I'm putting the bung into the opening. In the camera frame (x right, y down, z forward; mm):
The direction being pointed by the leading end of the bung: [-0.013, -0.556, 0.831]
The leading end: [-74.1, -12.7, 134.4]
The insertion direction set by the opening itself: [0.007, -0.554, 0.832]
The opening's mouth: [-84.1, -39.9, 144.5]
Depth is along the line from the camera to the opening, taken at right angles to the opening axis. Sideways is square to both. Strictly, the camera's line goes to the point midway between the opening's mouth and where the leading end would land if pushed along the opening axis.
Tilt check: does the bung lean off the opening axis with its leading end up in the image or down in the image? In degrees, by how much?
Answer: up, 1°
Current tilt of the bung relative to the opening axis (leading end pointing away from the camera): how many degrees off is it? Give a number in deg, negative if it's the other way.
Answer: 1
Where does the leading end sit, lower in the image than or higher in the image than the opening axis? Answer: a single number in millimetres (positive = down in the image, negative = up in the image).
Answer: 19.9
